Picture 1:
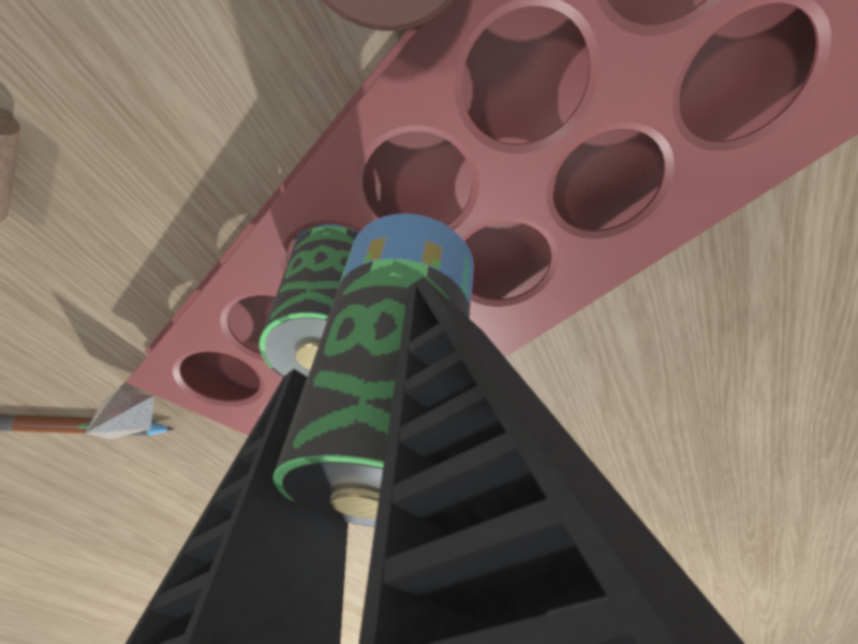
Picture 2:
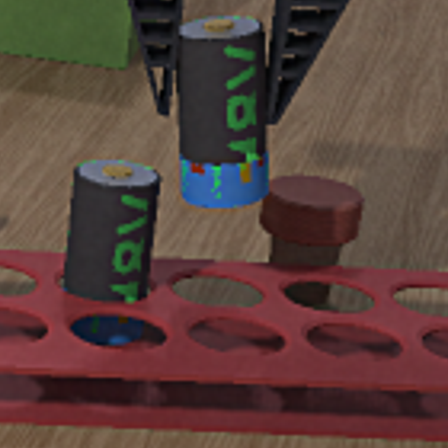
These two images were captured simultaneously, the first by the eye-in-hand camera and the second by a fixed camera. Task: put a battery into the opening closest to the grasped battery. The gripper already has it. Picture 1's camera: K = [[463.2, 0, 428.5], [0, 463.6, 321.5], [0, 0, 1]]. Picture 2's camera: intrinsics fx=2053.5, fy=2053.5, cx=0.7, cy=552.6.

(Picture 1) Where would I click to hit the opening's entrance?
(417, 188)
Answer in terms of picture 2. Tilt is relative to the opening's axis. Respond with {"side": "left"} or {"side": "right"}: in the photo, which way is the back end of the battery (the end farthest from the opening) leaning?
{"side": "left"}
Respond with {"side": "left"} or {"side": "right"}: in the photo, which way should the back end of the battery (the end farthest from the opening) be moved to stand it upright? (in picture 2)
{"side": "right"}
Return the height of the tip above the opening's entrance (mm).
30.3 mm
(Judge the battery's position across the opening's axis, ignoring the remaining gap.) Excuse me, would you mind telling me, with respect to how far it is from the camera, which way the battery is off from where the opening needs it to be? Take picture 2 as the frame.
Too near the camera
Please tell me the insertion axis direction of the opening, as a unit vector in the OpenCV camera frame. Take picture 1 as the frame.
[-0.01, -0.68, 0.74]
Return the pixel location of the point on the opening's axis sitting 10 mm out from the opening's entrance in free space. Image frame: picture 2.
(222, 257)
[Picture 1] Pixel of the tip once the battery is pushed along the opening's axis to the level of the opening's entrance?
(413, 195)
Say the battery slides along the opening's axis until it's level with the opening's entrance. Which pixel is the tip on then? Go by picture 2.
(212, 288)
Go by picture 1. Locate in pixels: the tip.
(412, 263)
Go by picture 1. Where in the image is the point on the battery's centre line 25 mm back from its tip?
(392, 358)
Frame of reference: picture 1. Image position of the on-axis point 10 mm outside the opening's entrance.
(417, 207)
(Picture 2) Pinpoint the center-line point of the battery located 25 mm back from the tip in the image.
(222, 112)
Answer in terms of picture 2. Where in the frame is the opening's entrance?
(218, 288)
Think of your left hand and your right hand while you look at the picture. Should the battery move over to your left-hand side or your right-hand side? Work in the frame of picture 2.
It should move over to the right-hand side.
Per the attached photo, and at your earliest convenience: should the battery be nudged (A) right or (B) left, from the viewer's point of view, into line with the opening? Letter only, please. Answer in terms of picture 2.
A
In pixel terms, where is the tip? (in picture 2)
(225, 194)
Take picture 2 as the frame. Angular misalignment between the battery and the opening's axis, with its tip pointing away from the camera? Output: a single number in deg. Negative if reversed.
1
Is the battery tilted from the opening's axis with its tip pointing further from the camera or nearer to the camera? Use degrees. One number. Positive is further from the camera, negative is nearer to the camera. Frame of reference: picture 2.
1
